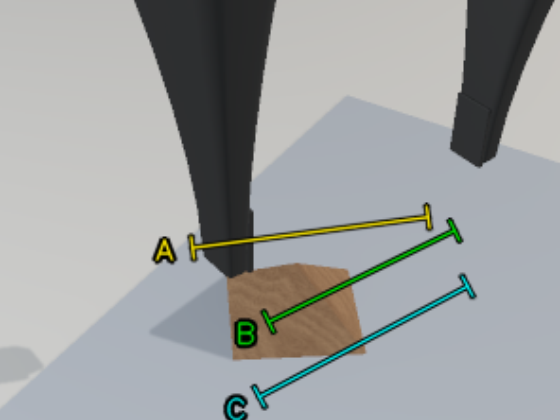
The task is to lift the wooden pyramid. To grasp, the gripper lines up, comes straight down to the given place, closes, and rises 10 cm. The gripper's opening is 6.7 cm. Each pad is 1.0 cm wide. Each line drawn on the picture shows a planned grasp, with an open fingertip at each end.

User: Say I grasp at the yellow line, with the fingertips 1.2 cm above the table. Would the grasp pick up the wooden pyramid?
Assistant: No
